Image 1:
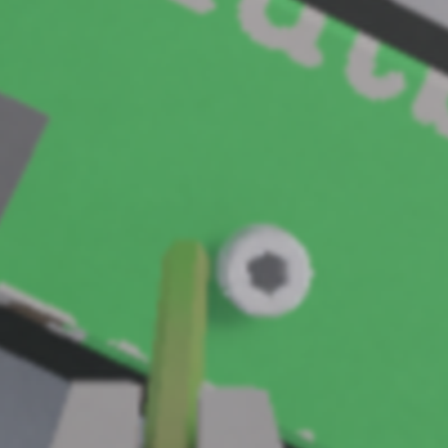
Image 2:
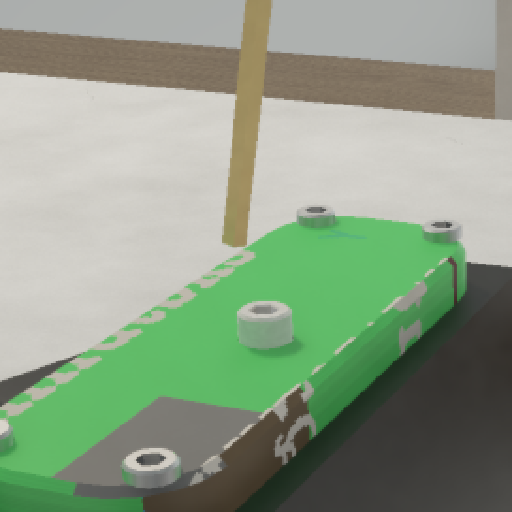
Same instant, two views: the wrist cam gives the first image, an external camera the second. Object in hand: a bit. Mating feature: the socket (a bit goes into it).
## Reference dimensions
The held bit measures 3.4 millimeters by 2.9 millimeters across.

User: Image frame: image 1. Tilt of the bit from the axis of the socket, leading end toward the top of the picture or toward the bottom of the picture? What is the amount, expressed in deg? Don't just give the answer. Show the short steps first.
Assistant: Leading end at (185, 257)
30 mm back along its center line: (175, 391)
If it were straight, that would be at (236, 314)
The difference has a component of 78.2 px toward the bottom of the picture
At about 16.16 px/mm, that's 78.2 / 16.16 = 4.8 mm
Its back end leans asin(4.8 / 30) = 9° that way, so its leading end points toward the top of the picture
So: Up, 9 degrees
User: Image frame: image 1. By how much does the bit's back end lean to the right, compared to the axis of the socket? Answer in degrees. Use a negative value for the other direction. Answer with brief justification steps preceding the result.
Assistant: Leading end at (185, 257)
30 mm back along its center line: (175, 391)
If it were straight, that would be at (236, 314)
The difference has a component of 59.8 px to the left
At about 16.19 px/mm, that's 59.8 / 16.19 = 3.7 mm
Its back end leans asin(3.7 / 30) = 7° that way, so its leading end points to the right
So: -7
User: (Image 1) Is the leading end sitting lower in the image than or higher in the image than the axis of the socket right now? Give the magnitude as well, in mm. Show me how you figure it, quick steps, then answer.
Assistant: Leading end at (185, 257), socket at (267, 273)
Gap along the axis ≈ 11.8 mm
Pushed straight in, it lands at (169, 239)
Its miss has a component of 35.0 px toward the top of the picture
Scale that way ≈ 12.6 px/mm
Offset = 35.0 / 12.6 = 2.8 mm
So: Higher, 2.8 mm
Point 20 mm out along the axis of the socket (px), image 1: (306, 308)
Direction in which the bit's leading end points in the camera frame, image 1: [0.04, -0.23, 0.97]
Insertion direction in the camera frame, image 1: [-0.08, -0.07, 0.99]
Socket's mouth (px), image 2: (264, 309)
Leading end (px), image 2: (234, 242)
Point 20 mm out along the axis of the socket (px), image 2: (254, 156)
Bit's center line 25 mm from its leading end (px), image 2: (254, 40)
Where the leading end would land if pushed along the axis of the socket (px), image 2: (240, 332)
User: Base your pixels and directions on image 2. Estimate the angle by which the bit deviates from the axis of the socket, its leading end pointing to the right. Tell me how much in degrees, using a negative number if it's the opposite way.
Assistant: -9
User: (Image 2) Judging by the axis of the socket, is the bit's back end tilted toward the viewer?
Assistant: Yes
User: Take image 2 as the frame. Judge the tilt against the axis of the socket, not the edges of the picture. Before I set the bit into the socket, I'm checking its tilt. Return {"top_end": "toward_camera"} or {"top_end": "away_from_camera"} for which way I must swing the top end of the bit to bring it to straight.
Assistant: {"top_end": "away_from_camera"}
